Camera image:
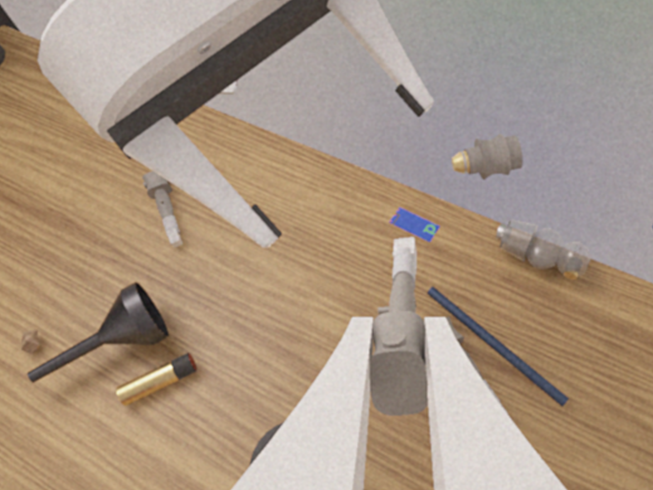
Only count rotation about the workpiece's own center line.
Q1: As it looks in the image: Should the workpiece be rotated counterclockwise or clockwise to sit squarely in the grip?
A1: Clockwise
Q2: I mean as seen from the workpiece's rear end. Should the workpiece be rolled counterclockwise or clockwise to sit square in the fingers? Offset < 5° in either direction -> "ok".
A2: Clockwise
